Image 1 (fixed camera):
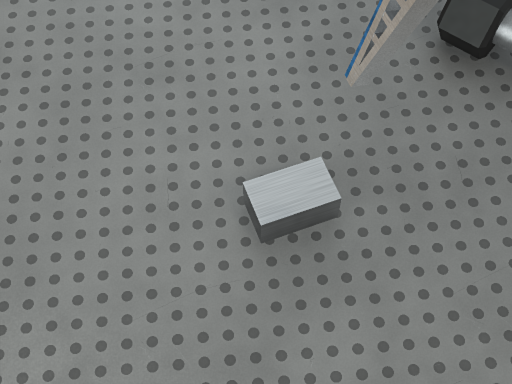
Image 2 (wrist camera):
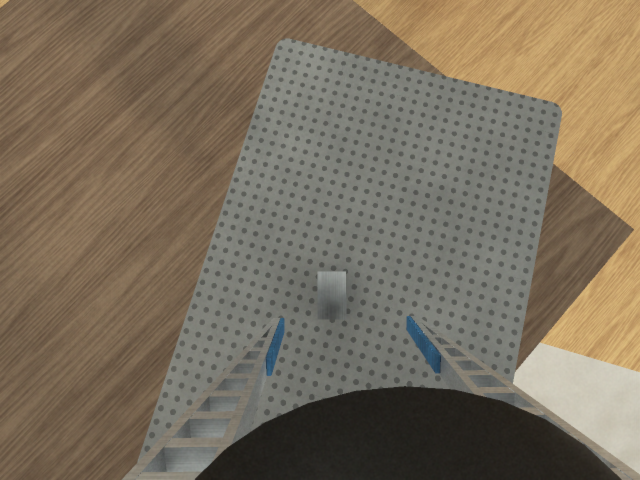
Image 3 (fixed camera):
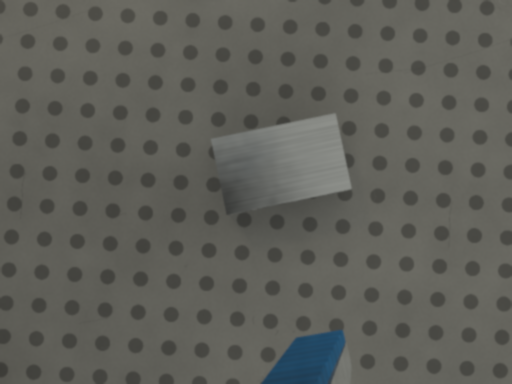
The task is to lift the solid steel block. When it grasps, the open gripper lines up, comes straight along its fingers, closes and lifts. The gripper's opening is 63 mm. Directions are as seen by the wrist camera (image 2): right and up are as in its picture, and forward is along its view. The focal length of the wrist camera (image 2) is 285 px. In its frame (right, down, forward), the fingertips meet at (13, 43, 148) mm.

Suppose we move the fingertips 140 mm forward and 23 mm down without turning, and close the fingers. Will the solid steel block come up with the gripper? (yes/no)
yes

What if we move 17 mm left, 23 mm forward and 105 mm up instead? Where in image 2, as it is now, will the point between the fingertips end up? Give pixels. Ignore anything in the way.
(313, 137)

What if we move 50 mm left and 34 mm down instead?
(247, 389)
